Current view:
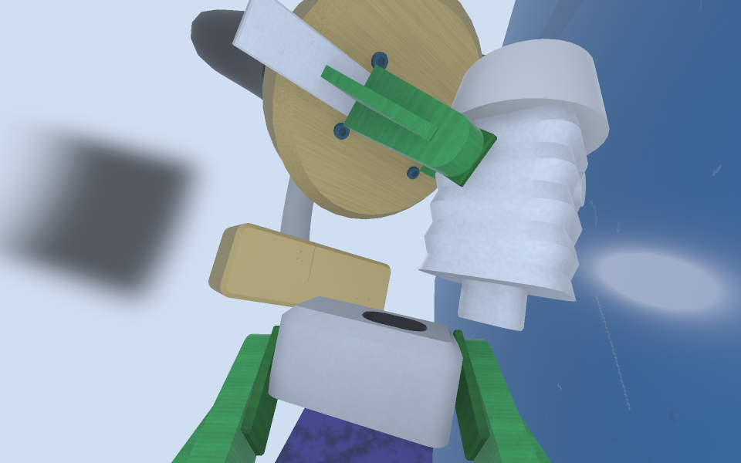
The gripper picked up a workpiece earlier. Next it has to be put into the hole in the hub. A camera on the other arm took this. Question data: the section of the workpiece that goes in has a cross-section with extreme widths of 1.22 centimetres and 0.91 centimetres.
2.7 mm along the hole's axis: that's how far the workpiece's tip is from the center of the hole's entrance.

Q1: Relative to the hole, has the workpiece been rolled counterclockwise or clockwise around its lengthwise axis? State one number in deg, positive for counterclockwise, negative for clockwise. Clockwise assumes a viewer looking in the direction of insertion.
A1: -30
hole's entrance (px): (394, 320)
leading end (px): (488, 323)
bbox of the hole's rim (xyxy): [361, 311, 427, 331]
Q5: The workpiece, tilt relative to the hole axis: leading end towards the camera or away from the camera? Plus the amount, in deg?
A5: towards, 7 degrees
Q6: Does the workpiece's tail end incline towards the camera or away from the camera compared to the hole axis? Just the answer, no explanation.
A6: away
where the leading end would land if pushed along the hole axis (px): (486, 336)
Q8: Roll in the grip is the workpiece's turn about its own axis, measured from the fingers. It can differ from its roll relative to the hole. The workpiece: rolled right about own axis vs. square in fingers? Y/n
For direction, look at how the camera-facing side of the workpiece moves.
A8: yes
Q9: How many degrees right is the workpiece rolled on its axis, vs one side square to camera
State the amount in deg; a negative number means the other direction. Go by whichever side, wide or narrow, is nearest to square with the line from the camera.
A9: -18
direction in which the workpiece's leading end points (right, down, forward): [-0.20, 0.96, -0.17]
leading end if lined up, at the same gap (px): (396, 307)
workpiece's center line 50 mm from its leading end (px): (518, 102)
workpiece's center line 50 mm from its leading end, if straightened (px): (528, 85)
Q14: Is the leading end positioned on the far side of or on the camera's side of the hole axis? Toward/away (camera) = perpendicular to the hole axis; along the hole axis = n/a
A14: far side
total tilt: 7 degrees
